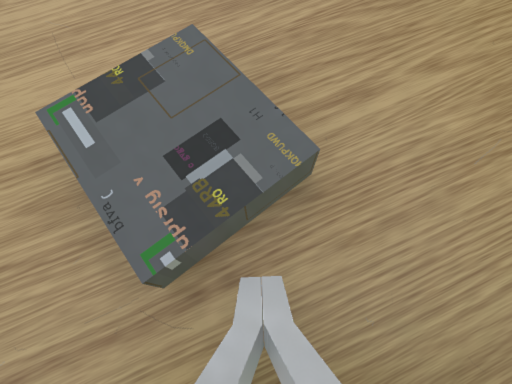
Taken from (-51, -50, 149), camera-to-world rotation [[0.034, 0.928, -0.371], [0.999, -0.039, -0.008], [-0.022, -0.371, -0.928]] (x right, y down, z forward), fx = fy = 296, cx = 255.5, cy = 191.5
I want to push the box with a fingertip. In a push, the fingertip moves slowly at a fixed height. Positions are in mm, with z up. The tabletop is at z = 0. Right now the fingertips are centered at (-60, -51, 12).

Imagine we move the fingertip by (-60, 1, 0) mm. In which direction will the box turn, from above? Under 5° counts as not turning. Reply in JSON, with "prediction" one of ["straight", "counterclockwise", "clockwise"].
{"prediction": "counterclockwise"}

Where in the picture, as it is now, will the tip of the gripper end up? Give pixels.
(258, 165)

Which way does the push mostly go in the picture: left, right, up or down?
up

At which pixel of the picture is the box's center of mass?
(179, 144)

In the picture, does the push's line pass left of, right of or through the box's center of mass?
Right of it

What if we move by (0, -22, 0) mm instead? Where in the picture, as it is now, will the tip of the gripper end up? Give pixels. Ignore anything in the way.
(211, 289)

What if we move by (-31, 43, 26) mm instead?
(366, 197)
